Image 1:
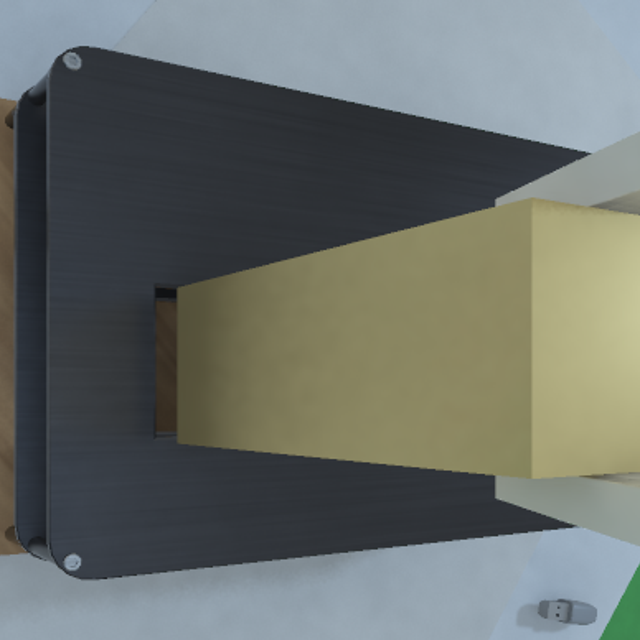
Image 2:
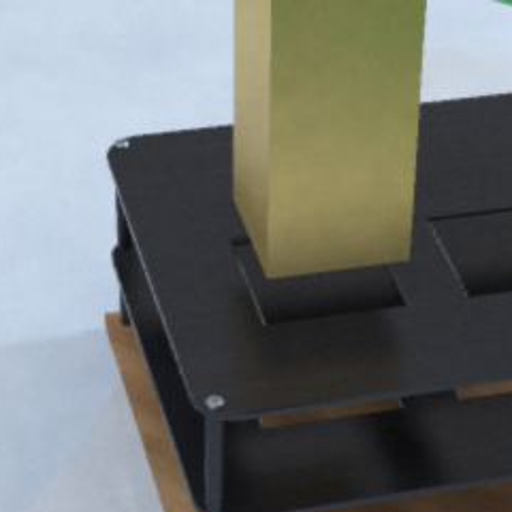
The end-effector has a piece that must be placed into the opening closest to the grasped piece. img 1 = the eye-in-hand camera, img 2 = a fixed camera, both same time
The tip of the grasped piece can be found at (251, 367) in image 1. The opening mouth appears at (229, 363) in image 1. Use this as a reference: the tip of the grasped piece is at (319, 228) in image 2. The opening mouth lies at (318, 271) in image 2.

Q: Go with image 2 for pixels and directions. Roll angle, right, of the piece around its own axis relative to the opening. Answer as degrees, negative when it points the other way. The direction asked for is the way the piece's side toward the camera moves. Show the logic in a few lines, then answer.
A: Across its tip, its midline runs from (249, 237) to (388, 219)
Matched to the opening, that would run from (249, 237) to (388, 219)
So it's rolled about 0°
Answer: 0
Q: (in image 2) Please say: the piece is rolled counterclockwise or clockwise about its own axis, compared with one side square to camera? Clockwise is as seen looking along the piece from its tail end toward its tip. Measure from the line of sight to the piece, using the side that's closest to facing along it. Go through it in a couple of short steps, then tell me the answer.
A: Across its tip, its midline runs from (249, 237) to (388, 219)
Square to the camera, that would run from (247, 225) to (391, 231)
So it's rolled about 16° counterclockwise
Answer: counterclockwise
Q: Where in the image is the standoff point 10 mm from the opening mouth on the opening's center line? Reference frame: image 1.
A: (243, 362)
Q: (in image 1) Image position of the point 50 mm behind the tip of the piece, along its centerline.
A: (338, 361)
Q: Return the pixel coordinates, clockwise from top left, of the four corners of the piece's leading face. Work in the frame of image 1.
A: (177, 287), (318, 297), (318, 439), (177, 443)
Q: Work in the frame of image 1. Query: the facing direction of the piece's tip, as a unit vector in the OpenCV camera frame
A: [-0.62, 0.00, 0.78]
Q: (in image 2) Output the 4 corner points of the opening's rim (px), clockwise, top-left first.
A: (232, 240), (367, 223), (407, 303), (266, 322)
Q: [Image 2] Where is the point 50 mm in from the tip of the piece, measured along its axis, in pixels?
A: (324, 75)
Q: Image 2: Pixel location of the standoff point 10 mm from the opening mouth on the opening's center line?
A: (319, 243)
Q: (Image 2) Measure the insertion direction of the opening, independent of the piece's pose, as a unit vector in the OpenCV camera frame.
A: [-0.04, 0.74, 0.67]
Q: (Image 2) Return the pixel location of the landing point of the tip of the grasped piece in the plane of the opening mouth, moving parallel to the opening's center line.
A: (318, 274)
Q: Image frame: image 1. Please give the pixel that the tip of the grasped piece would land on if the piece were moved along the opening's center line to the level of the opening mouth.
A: (228, 368)
